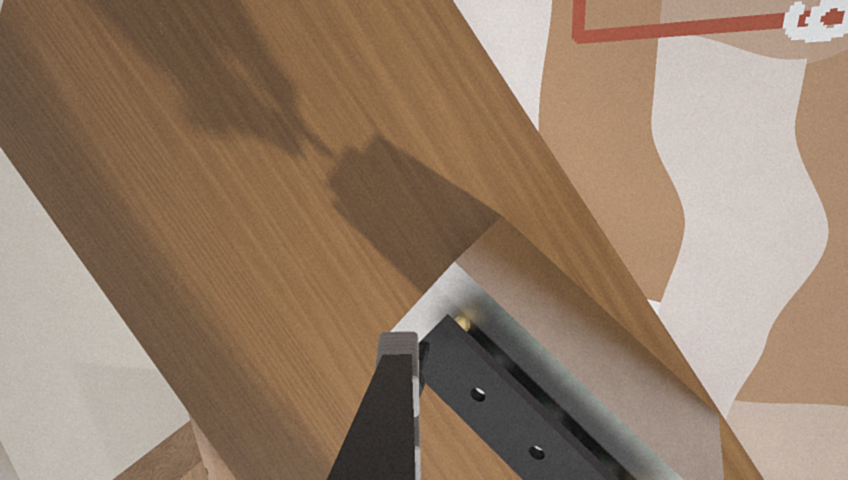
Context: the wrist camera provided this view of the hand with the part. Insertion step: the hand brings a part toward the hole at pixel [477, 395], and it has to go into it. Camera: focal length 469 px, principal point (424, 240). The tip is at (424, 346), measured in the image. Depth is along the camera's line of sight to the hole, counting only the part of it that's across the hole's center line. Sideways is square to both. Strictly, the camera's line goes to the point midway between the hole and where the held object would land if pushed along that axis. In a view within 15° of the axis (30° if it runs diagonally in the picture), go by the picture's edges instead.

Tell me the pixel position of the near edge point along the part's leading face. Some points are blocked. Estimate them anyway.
(427, 341)

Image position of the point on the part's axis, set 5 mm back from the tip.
(420, 355)

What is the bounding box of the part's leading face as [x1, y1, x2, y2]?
[417, 340, 431, 353]

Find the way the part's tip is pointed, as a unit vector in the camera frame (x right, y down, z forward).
[0.21, -0.27, 0.94]

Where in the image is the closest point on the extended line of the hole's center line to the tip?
(472, 403)

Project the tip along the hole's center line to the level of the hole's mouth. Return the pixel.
(430, 339)

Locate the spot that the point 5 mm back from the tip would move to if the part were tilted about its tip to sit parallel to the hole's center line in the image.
(415, 356)

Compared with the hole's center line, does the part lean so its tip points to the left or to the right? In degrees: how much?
10° left

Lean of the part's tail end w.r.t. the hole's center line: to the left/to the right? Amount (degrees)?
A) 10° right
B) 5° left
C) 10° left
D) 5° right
A

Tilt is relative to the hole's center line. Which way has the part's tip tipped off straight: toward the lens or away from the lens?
Away from the lens, by 13°.

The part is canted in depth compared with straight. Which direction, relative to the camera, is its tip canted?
Away from the camera

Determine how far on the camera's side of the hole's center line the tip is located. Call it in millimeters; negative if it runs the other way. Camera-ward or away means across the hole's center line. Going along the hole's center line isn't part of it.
5.7

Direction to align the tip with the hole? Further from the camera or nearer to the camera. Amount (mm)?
5.7 mm further

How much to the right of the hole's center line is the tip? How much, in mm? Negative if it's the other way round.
-19.4

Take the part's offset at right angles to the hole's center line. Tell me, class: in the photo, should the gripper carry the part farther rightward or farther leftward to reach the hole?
It should carry it farther rightward.
